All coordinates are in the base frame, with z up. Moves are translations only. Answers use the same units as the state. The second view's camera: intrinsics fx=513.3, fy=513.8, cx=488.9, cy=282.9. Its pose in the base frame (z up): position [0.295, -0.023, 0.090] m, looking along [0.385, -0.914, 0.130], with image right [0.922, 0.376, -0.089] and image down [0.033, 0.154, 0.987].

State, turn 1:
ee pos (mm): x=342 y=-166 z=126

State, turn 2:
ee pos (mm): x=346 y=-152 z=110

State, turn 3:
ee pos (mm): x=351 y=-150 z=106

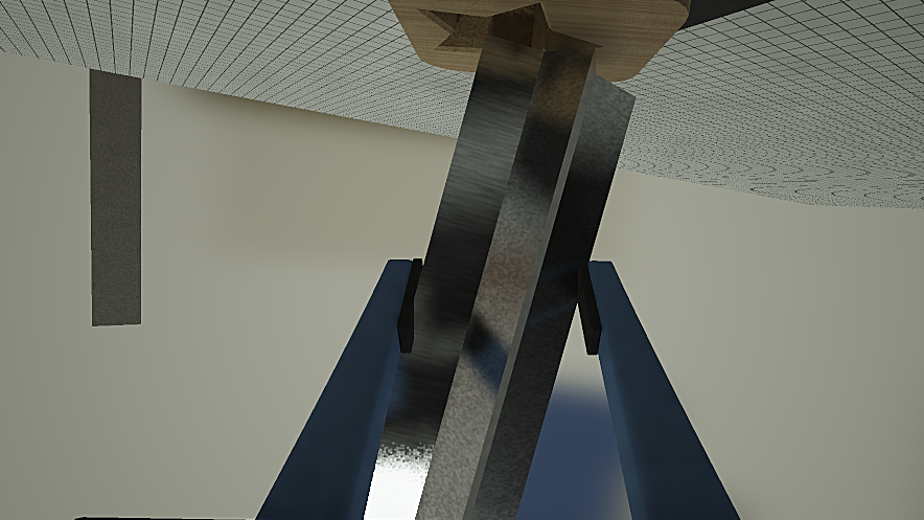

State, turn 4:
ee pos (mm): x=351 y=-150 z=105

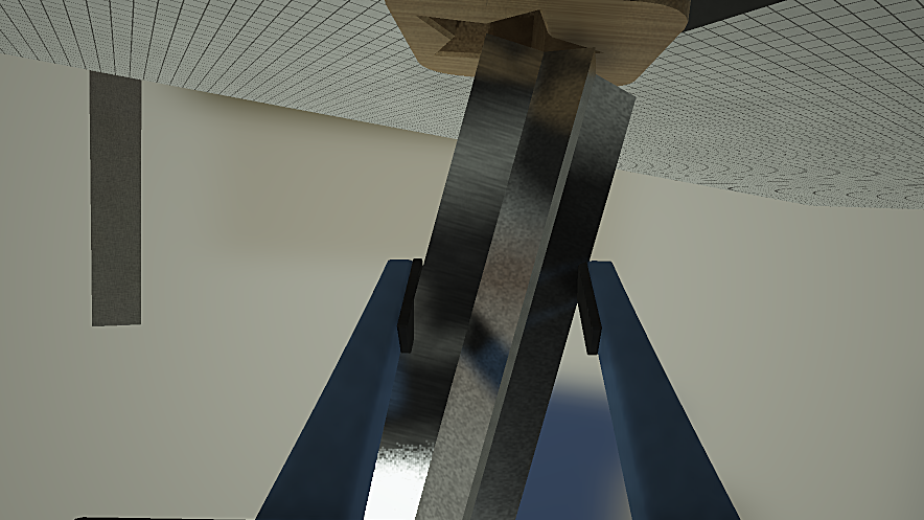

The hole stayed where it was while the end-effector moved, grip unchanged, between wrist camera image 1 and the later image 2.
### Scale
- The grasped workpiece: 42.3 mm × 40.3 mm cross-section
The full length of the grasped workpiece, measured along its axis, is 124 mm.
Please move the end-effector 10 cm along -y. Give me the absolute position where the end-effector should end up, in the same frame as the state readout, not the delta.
x=351 y=-250 z=105
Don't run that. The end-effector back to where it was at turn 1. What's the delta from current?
x=-9 y=-16 z=21
